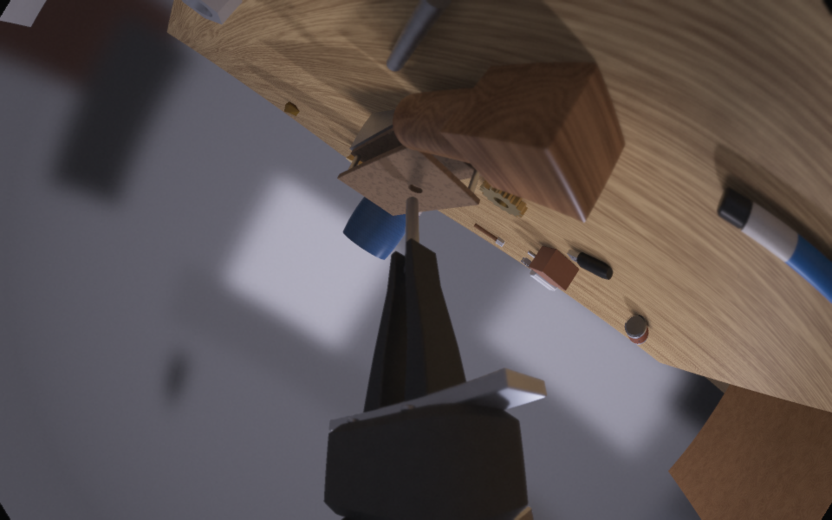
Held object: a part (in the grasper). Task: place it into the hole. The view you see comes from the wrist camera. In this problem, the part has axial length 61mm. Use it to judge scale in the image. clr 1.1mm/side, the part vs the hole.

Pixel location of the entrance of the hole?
[415, 189]

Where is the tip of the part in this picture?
[412, 201]

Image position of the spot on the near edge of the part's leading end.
[413, 196]

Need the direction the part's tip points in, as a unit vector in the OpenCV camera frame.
[-0.01, -0.75, 0.66]

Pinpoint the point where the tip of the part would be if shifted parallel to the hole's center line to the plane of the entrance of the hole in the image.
[417, 190]

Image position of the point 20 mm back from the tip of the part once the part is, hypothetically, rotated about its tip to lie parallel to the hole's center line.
[401, 228]

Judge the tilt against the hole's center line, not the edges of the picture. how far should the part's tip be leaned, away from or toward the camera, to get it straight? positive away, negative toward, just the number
-31°

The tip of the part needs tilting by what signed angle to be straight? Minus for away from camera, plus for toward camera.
+31°

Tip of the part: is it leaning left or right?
Left.

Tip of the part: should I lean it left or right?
Right.

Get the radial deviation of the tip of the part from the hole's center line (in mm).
1.6
